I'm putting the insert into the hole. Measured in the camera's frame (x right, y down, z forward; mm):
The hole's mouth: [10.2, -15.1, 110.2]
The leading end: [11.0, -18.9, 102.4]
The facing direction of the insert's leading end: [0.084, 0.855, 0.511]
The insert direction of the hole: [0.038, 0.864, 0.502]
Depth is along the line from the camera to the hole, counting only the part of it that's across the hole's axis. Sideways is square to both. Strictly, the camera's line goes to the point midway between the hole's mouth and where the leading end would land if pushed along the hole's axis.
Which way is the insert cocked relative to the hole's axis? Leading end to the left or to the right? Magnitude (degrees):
3 degrees right

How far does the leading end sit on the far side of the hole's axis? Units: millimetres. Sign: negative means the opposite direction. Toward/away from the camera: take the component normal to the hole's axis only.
-4.7

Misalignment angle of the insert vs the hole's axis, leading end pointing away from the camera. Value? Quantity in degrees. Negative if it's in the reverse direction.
1

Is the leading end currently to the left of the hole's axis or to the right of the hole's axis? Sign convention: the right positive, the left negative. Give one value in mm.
1.5
